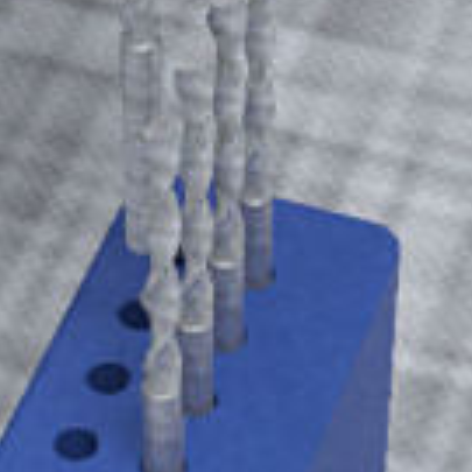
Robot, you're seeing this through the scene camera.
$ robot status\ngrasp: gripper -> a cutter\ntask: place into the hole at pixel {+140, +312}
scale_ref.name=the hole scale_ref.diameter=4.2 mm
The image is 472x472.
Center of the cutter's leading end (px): (145, 242)
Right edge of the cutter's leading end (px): (165, 242)
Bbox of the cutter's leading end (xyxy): [126, 228, 165, 256]
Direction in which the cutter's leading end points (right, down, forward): [0.04, 0.73, 0.68]
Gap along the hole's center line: 16 mm
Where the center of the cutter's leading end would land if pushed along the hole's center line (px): (147, 354)
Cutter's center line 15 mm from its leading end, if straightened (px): (143, 128)
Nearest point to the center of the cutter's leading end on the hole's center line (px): (137, 201)
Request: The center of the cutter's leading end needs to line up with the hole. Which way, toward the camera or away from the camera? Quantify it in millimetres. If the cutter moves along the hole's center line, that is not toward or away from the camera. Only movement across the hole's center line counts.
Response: Away, 6 mm
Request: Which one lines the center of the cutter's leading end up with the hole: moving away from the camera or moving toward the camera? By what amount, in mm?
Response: Away, 6 mm
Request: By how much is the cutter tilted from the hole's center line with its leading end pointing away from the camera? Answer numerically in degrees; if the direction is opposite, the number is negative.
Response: +0.2
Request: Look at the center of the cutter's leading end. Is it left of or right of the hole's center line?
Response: Right
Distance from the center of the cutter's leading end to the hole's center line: 6 mm
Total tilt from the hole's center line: 0.2°
